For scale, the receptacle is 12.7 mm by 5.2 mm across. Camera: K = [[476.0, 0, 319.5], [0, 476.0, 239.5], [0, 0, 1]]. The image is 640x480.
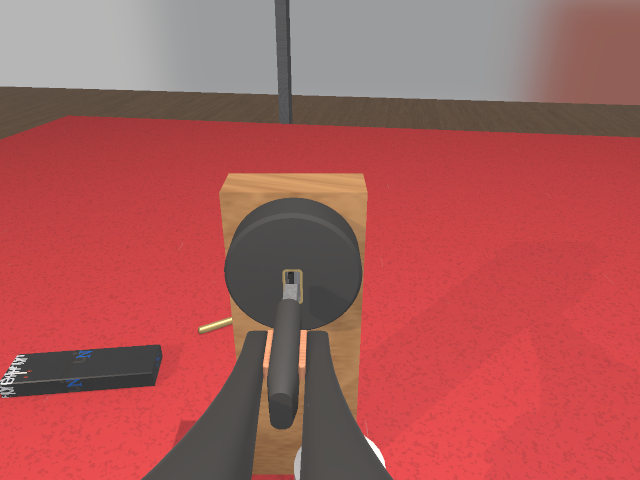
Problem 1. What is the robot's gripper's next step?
It's lined up and straight, so slide it straight in.
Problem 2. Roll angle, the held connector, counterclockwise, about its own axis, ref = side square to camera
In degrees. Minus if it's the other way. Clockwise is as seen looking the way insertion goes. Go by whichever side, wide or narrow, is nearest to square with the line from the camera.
6
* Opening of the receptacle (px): (292, 286)
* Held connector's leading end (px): (291, 298)
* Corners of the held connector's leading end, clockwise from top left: (284, 283), (297, 283), (298, 312), (285, 312)
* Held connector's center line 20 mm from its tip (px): (288, 336)
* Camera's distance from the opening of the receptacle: 16.8 cm
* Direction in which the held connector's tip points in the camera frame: [0.00, -0.46, 0.89]
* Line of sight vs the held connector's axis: 34°
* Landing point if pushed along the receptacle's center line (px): (292, 287)
